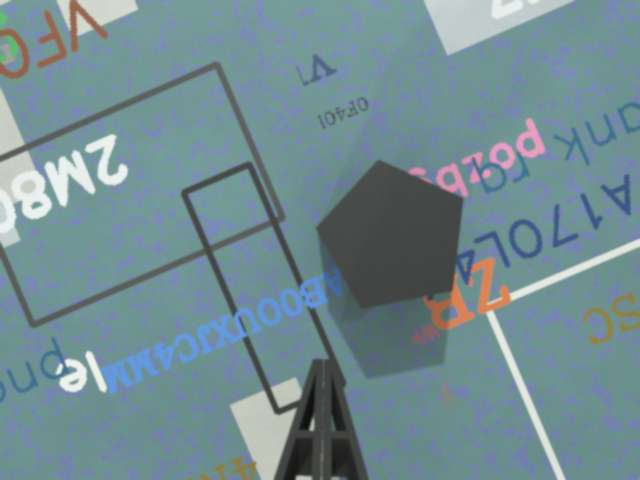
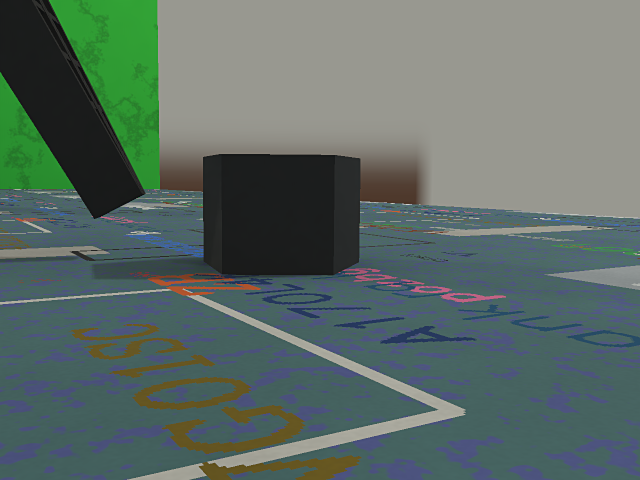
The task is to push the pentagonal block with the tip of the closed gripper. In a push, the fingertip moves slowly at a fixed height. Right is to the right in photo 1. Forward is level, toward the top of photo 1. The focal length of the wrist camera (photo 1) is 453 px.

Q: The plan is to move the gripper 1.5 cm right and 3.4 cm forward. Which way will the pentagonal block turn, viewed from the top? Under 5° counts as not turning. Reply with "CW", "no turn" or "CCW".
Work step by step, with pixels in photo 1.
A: The push goes from [323, 377] to [368, 275].
In photo 1, it goes mostly up.
The center of mass is at [387, 237].
The push's line passes through the center of mass.
Pushing up, through the center of mass, slides it with almost no turn.
Answer: no turn
